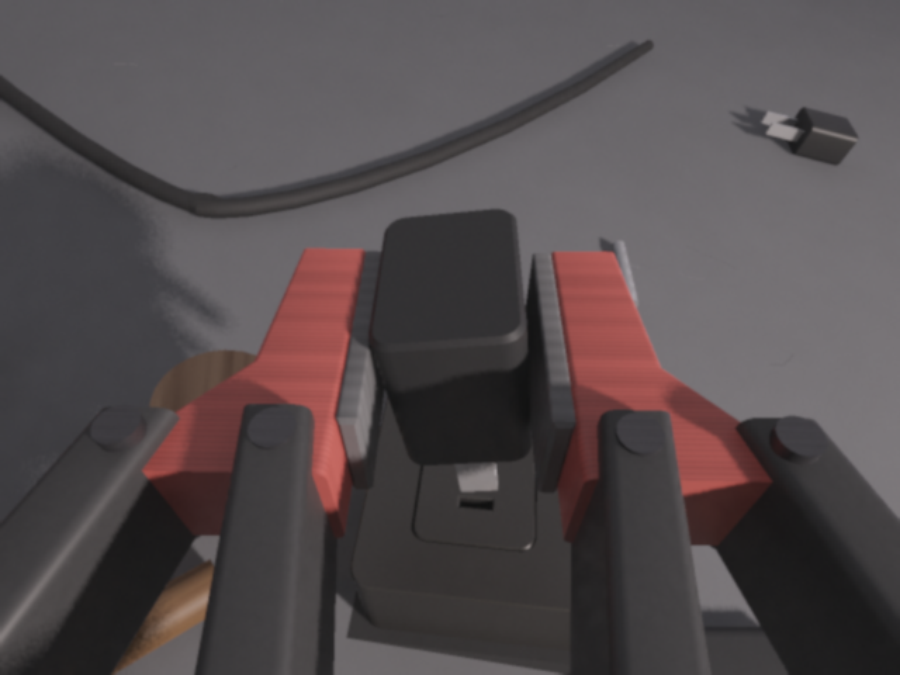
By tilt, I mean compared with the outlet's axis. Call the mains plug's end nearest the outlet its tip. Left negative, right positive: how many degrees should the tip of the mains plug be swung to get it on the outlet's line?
-7.4°

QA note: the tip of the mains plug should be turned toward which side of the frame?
Left

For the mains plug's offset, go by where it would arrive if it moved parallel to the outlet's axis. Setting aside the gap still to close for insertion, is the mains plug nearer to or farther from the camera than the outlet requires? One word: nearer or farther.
nearer

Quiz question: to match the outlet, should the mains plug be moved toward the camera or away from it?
Away from it

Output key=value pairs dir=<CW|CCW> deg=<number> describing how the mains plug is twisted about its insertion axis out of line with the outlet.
dir=CCW deg=5.0

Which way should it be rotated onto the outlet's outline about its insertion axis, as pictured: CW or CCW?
CW
